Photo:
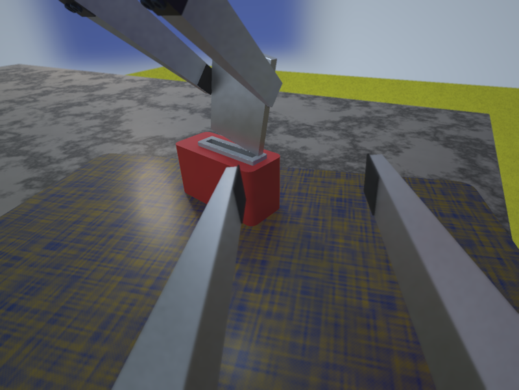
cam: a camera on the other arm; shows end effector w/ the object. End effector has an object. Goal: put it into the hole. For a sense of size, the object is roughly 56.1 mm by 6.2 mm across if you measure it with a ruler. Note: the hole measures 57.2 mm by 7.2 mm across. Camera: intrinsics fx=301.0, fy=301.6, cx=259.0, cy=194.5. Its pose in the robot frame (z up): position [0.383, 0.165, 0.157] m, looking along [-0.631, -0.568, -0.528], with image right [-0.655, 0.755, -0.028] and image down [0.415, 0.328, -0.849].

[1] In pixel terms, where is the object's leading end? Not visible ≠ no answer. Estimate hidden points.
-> [235, 141]
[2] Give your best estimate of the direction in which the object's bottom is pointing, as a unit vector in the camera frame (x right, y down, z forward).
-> [-0.12, 0.76, 0.63]
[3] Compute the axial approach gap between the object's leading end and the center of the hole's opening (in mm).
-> 5.7 mm
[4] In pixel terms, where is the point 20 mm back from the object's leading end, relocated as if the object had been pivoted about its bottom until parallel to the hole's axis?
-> [234, 117]
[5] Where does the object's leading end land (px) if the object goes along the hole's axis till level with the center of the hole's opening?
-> [236, 147]
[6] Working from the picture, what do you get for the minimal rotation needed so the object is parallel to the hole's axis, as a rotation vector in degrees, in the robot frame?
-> [11, 0, 0]
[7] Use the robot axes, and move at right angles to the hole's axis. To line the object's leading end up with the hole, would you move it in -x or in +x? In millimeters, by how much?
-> +x, 3.2 mm
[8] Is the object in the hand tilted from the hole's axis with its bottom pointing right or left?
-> left
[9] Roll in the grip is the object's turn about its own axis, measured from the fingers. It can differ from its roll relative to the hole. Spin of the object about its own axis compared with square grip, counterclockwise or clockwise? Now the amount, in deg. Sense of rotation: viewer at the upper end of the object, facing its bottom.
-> 0.0 degrees
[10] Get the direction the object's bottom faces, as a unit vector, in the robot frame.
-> [0.00, -0.20, -0.98]
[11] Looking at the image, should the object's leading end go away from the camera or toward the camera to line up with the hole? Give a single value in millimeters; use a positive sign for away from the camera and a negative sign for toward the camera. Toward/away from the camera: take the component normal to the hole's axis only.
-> 0.6
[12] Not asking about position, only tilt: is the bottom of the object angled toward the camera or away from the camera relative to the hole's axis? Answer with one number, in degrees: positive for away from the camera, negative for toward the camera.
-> 8.6
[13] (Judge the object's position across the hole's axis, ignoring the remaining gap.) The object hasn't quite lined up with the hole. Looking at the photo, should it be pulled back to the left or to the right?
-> It should be pulled back to the left.
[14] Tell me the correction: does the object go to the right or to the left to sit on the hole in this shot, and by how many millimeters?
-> To the left, 5.0 millimeters
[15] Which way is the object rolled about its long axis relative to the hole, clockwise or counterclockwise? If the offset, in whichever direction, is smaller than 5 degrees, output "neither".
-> neither
